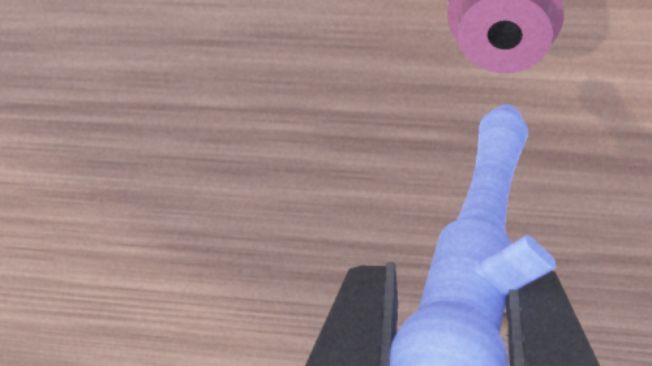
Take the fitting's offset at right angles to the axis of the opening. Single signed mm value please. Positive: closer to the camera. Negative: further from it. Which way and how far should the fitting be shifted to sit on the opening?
9
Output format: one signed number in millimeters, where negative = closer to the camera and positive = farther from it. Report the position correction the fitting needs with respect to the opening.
-9
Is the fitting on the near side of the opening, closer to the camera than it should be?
No
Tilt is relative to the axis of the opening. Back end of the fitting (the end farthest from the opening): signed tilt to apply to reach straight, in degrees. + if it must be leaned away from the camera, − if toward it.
4°
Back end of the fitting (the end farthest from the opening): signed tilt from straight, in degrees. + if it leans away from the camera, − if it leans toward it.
-4°
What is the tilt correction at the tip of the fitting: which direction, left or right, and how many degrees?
Left, 7°
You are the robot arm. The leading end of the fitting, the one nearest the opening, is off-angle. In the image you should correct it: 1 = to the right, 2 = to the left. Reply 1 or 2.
2
